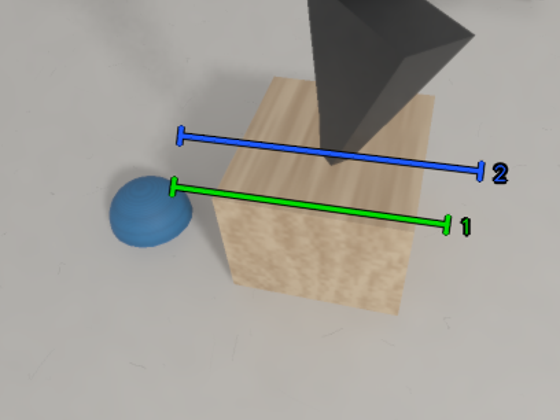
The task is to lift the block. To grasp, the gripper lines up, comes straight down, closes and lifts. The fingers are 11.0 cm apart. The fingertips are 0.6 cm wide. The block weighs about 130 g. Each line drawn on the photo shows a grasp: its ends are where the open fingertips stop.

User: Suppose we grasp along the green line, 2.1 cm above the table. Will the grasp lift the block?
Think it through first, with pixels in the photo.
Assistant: Open fingertips: [173, 186] and [447, 224]
Way in: clear.
The fingers overlap it by 2.8 cm from their tips.
Width at the pads: 6.4 cm
Once gripped, the pads press on it head-on.
Weight: about 130 g
Center of mass: [333, 191], 0.6 cm horizontally from the middle of where it's gripped
The pads can hold that.
Answer: Yes
